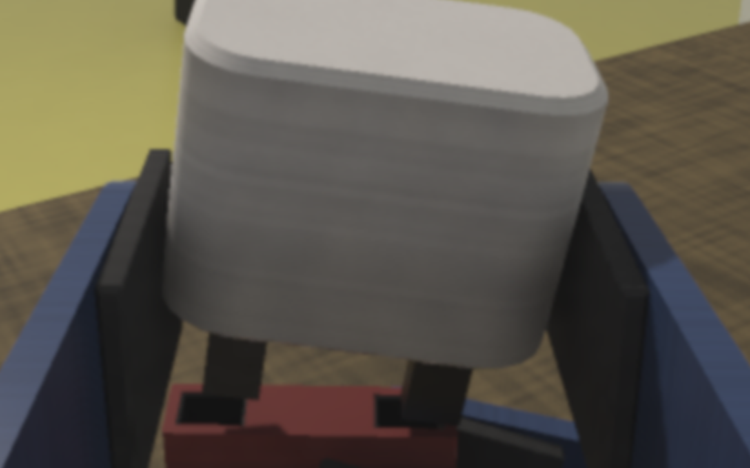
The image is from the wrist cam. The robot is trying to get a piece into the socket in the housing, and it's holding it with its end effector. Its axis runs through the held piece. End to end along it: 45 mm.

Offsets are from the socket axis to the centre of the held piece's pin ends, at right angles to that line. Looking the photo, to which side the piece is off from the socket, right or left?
Right

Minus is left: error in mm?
2.3 mm

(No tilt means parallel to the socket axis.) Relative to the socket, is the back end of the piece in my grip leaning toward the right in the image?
Yes

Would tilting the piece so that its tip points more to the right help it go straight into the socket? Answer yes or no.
yes

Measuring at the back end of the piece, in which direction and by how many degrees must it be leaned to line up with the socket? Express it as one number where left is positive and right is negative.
+8°

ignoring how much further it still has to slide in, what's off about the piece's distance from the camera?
it's too close

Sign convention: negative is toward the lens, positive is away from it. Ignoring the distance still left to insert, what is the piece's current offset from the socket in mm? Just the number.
-1.0

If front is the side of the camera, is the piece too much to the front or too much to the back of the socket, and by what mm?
Too much to the front, 1.0 mm.
